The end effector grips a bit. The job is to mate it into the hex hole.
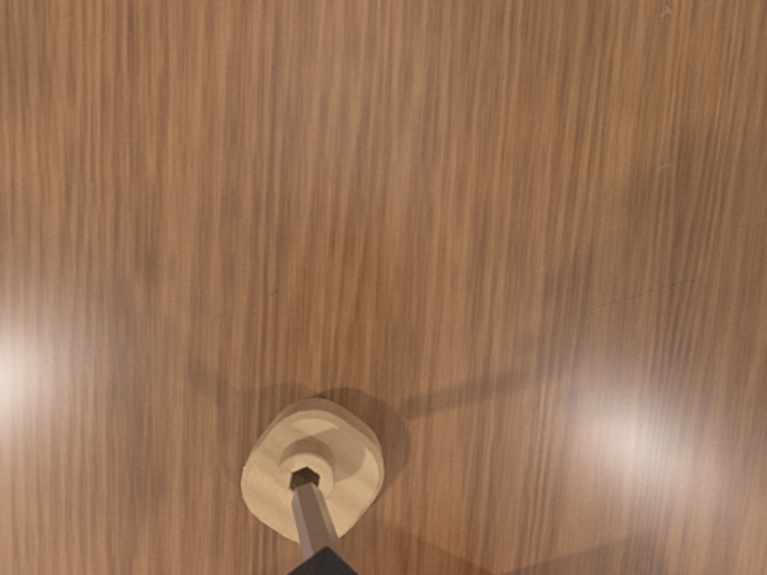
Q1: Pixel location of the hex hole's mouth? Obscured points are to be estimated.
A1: [304, 482]
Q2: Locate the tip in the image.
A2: [306, 496]
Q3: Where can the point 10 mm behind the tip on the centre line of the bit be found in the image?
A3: [314, 524]
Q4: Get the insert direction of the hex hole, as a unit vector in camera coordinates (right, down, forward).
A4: [-0.10, -0.11, 0.99]
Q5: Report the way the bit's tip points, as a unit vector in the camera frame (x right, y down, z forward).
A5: [-0.33, -0.11, 0.94]
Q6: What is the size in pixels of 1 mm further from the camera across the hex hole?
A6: 4.1
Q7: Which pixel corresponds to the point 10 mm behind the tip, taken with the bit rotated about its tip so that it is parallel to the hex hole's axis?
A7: [302, 525]
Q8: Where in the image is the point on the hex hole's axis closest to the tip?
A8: [301, 501]
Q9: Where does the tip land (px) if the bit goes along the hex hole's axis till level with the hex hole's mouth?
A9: [308, 477]
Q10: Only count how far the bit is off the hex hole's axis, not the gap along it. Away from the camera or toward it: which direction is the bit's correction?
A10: Away from the camera.
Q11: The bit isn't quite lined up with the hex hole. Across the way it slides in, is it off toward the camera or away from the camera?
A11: toward
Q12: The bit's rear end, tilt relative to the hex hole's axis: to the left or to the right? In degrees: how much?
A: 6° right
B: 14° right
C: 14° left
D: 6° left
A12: B
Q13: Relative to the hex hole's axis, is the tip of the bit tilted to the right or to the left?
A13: left
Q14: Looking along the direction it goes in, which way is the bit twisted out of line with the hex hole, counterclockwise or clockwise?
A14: It's twisted 10° clockwise out of line.
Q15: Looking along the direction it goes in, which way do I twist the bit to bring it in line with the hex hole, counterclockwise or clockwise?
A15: Twist it 10° counterclockwise.
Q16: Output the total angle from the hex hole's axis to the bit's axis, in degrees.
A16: 14
